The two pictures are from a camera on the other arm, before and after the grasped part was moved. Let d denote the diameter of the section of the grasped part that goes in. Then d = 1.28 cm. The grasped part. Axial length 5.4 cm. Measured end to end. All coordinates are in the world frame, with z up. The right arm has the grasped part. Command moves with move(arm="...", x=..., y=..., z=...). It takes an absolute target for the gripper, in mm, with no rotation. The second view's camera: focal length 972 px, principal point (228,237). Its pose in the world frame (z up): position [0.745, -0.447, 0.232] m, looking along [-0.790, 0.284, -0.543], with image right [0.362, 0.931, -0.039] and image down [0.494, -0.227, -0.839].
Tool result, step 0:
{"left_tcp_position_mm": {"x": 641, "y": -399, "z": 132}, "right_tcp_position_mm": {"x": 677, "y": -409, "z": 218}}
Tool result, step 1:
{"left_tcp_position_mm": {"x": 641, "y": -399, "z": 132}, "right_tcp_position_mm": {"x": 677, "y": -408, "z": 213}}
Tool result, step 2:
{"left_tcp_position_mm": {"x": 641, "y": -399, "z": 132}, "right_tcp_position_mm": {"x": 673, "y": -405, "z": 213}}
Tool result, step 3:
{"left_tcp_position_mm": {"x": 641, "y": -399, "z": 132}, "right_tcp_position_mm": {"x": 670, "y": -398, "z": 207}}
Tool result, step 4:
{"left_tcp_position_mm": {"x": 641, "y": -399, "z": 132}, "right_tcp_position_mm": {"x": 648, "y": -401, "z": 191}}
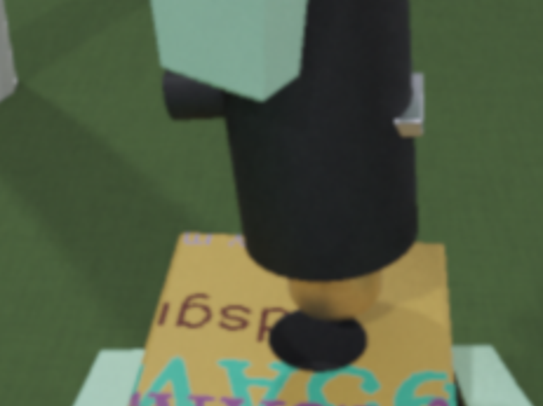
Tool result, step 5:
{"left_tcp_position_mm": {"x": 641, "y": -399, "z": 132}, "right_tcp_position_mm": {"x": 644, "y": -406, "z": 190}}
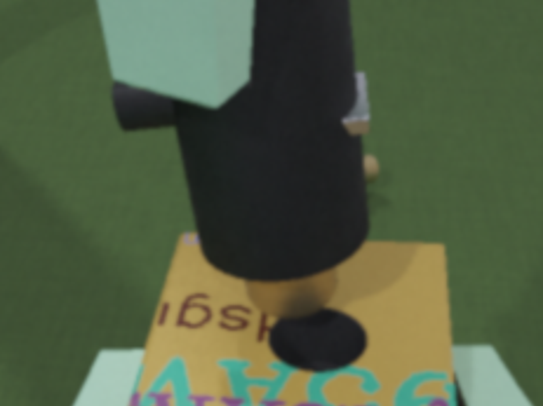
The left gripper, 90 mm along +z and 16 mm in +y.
move(arm="left", x=641, y=-383, z=222)
